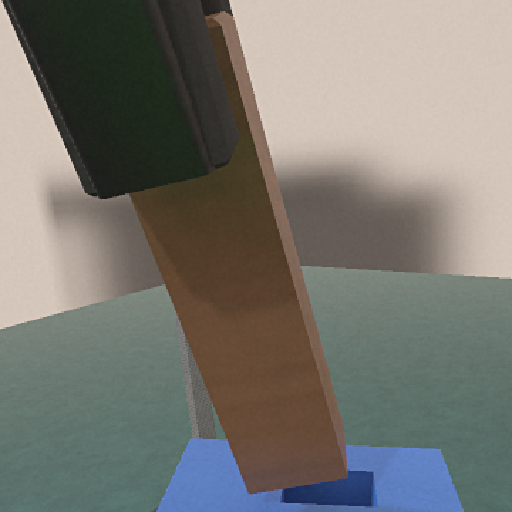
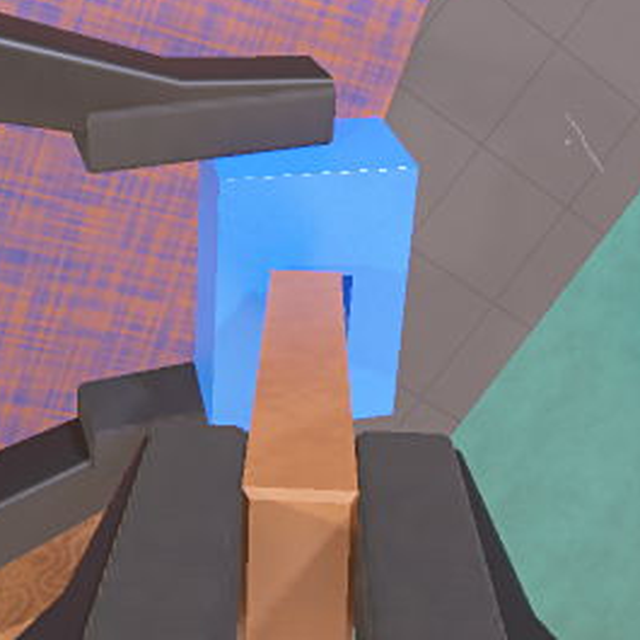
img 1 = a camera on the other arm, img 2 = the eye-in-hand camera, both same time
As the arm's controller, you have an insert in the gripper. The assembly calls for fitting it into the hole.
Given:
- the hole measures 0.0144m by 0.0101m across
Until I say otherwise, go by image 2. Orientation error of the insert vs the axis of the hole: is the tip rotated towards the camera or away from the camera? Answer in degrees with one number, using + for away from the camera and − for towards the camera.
20
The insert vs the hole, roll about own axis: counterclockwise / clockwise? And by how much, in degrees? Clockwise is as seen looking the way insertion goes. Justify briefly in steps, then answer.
Across its tip, its midline runs from (275, 316) to (334, 318)
Matched to the hole, that would run from (275, 316) to (334, 318)
So it's rolled about 0°
Answer: 0°
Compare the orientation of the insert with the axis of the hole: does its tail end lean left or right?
left
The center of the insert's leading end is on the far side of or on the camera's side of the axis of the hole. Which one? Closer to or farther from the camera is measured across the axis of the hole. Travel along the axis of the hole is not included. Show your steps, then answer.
Image 2: tip at (304, 317), hole at (317, 318)
Image 1: tip at (299, 464), hole at (329, 486)
Let g be the gap along the axis, d the offset away from image 2's camera, and s the offset to the right in image 2
s ≈ -1.7 mm
In image 2 it looks -0.8 mm out along the axis: 0.63 g + 0.78 d + 0.01 s = -0.8
In image 1 it looks -4.5 mm across the axis (right is positive): 0.91 d - 0.41 s = -4.5
Solving: g = 5.8 mm, d = -5.7 mm
Answer: camera's side
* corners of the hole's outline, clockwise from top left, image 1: (284, 467), (373, 471), (378, 507), (280, 502)
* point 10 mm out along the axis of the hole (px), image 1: (331, 427)
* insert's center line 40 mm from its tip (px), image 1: (217, 213)
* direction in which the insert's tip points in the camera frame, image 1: [0.23, 0.85, 0.48]
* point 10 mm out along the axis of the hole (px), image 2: (335, 360)
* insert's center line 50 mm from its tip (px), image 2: (299, 509)
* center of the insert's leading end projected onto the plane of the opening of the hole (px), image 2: (295, 294)
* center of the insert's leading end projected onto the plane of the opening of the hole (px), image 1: (298, 498)
